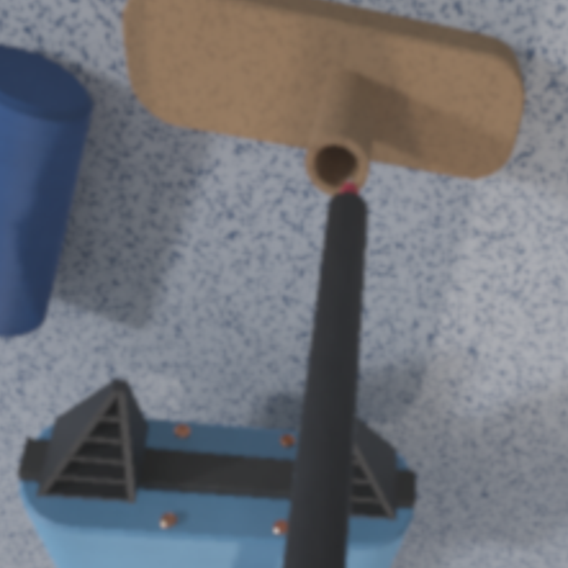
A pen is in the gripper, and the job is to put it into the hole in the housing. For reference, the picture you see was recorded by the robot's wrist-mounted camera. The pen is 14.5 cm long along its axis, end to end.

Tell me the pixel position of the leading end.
(351, 179)

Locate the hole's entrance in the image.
(337, 167)

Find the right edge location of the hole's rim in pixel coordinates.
(359, 173)

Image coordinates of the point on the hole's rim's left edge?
(314, 161)

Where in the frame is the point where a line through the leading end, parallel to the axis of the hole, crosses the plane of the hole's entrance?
(351, 175)

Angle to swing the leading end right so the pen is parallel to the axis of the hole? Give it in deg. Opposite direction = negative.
2

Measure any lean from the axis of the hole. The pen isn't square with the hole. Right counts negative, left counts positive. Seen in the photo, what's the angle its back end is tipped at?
-2°

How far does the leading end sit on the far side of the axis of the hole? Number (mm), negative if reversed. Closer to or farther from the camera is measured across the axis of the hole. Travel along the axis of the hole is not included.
0.9

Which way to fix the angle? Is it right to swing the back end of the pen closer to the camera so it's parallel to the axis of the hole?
Yes

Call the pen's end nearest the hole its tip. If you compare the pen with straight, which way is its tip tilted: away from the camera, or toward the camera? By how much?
Toward the camera, 3 degrees

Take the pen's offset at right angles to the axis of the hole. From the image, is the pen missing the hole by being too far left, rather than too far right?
No

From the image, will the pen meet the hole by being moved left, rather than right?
Yes

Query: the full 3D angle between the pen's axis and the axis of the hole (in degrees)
3°
